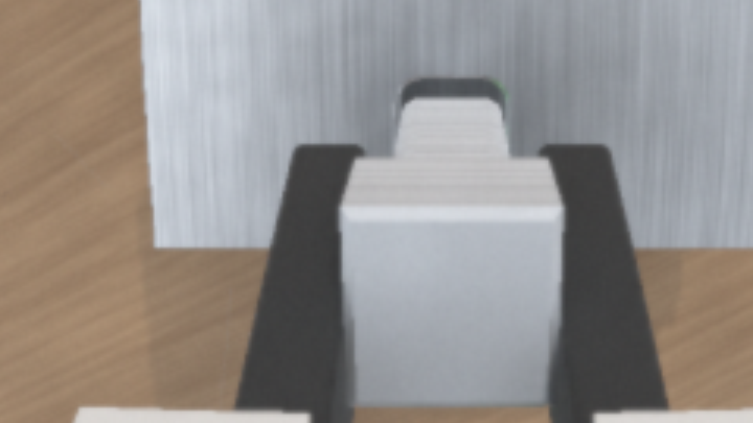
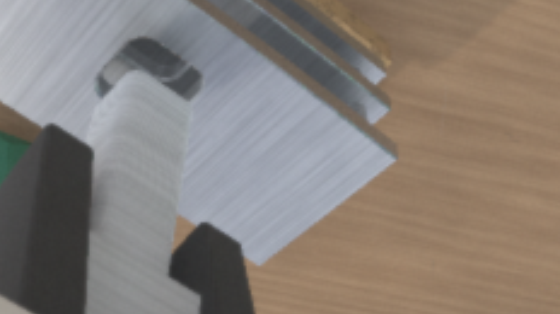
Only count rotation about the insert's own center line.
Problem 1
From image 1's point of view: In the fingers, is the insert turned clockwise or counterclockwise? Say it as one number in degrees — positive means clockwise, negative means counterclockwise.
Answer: 0

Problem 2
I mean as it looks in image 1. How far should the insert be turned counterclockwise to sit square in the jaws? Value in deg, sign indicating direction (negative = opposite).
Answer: 0
